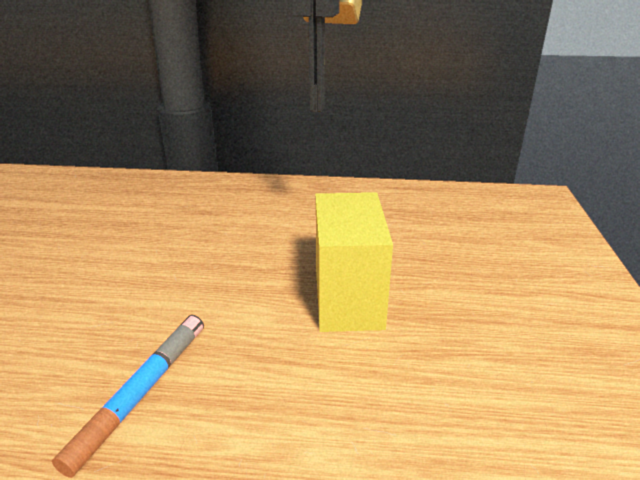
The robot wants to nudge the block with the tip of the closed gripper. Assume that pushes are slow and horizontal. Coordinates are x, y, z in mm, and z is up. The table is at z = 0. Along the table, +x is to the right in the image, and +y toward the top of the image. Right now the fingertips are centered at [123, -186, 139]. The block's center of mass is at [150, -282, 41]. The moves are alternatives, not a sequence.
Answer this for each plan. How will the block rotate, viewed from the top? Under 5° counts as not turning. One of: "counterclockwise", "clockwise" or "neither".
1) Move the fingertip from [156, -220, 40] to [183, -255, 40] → clockwise
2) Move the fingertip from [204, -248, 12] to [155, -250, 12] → counterclockwise
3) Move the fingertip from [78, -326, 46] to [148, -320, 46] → counterclockwise
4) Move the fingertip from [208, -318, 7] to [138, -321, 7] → clockwise
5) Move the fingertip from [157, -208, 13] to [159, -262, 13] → clockwise
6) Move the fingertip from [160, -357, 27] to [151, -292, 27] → neither
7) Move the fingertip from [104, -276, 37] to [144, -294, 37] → counterclockwise
